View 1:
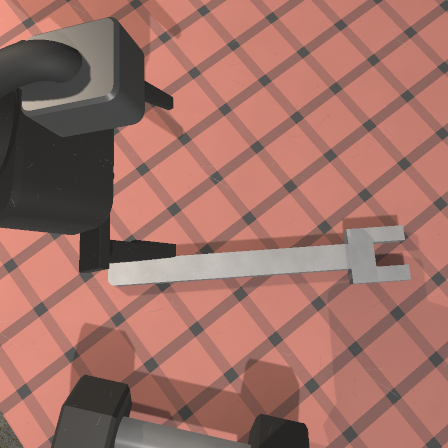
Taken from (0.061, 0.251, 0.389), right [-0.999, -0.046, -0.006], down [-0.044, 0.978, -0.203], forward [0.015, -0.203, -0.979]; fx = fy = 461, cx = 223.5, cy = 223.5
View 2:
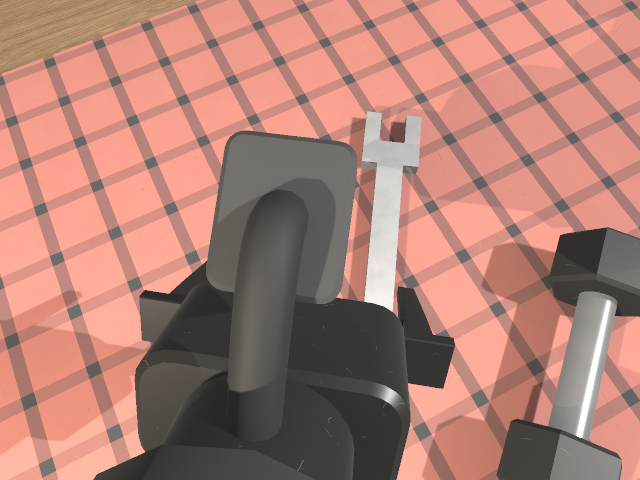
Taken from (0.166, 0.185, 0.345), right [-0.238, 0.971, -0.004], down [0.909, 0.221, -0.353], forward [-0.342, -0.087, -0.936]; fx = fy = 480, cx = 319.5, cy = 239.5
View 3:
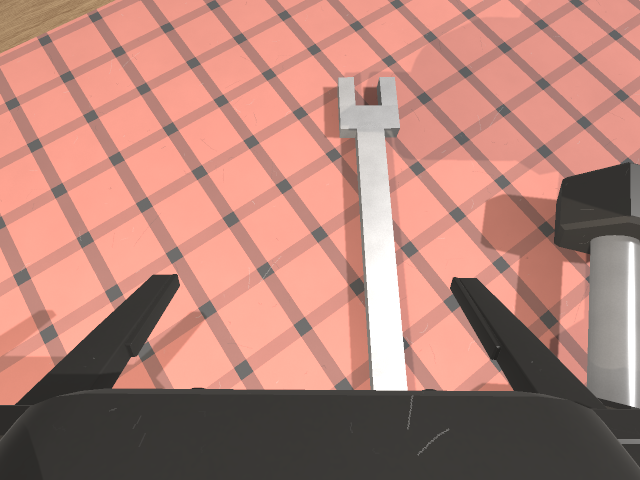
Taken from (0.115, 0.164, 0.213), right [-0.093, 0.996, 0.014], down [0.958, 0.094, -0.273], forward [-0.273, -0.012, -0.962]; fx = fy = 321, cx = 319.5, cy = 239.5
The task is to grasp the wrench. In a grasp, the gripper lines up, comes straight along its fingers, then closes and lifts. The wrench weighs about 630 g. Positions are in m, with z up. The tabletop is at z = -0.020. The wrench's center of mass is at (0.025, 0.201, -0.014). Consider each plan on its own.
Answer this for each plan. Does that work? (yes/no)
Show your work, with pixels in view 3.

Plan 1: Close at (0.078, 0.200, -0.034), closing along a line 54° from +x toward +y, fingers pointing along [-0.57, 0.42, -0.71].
Open fingertips: (322, 248) and (412, 325)
Their height above the table: -0.014 m
Way in: a finger hits the wrench at (398, 359).
Answer: no

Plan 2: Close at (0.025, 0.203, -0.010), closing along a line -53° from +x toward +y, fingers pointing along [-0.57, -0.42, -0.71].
Open fingertips: (328, 240) and (428, 182)
Their height above the table: 0.010 m
Way in: clear.
The fingers overlap it by 0.007 m from their tips.
They meet a corner or a slope.
That's too steep for friction to hold.
Answer: no
